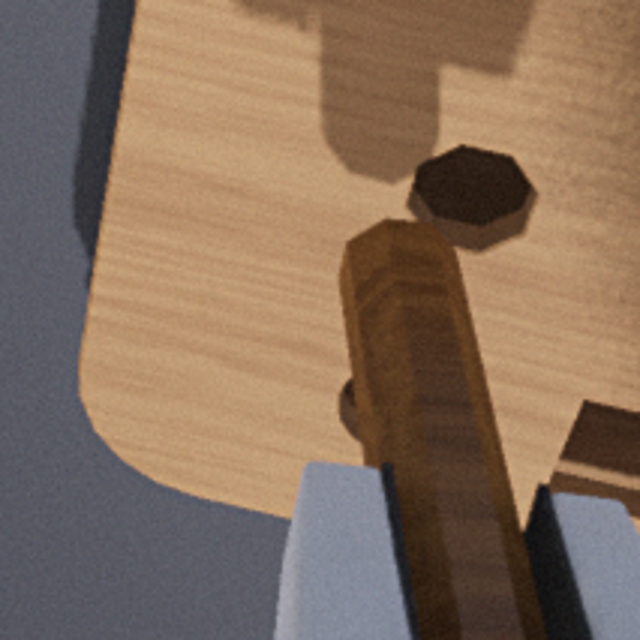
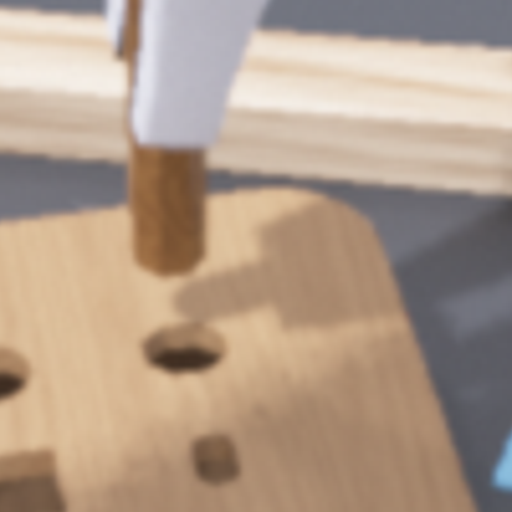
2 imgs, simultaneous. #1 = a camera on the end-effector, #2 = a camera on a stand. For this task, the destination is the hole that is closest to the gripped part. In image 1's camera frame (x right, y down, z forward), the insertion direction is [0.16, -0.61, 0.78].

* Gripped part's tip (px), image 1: [396, 263]
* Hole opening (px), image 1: [470, 200]
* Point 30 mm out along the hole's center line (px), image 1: [456, 415]
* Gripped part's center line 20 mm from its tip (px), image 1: [425, 419]
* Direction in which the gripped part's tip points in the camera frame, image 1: [-0.03, -0.63, 0.78]
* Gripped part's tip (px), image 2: [169, 251]
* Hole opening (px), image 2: [184, 346]
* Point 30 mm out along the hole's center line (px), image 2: [171, 163]
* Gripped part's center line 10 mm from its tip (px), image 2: [168, 199]
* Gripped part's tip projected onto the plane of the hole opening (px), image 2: [174, 320]
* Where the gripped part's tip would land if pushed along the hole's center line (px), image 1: [405, 189]
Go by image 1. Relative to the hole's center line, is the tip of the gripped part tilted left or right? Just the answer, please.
Left
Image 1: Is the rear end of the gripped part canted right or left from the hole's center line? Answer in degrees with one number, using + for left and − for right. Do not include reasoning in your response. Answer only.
-11
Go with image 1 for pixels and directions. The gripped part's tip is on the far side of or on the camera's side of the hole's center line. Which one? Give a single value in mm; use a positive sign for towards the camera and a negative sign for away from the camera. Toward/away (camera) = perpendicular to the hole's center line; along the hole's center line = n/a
0.7
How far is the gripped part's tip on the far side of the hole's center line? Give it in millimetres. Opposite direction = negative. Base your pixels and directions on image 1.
-0.7
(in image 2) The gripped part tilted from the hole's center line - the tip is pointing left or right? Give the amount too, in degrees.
2° left
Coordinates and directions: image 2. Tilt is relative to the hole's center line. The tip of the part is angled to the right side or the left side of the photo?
It is angled to the left side.
